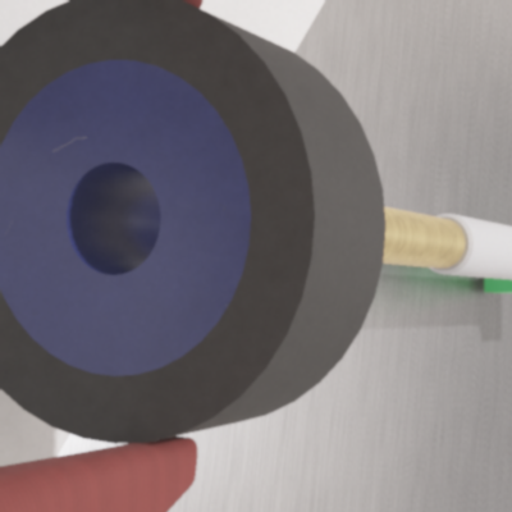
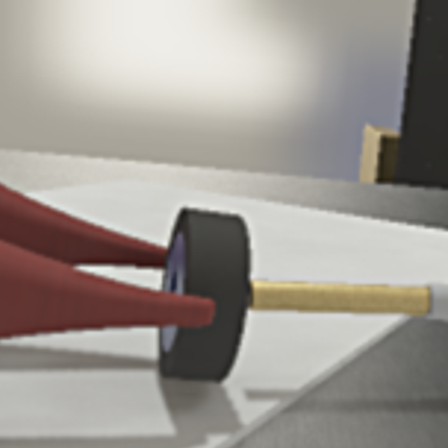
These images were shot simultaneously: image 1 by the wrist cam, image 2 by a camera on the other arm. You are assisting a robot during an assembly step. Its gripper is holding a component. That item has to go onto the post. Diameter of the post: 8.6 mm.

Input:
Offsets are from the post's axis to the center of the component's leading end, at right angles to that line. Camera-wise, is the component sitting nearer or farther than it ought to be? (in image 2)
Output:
nearer

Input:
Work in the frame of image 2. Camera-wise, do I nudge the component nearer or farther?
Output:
farther

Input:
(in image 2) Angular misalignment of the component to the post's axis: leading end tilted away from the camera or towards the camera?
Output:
Away

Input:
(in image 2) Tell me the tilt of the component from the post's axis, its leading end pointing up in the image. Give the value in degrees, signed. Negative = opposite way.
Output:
-4.6

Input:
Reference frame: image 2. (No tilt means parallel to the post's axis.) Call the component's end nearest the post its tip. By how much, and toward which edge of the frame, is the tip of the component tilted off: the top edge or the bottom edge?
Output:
4.6° toward the bottom edge
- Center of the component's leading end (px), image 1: (211, 229)
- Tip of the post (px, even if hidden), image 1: (244, 215)
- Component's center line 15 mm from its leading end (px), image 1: (116, 219)
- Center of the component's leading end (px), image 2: (230, 298)
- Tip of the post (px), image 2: (248, 295)
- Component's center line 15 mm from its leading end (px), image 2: (174, 292)
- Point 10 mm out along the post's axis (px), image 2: (211, 294)
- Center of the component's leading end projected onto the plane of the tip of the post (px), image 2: (249, 299)
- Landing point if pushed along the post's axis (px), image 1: (241, 232)

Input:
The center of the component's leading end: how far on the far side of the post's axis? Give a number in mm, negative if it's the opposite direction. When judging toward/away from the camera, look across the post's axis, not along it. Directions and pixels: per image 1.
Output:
0.2

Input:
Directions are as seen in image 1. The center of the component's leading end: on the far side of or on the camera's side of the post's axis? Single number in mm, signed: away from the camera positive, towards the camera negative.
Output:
0.2
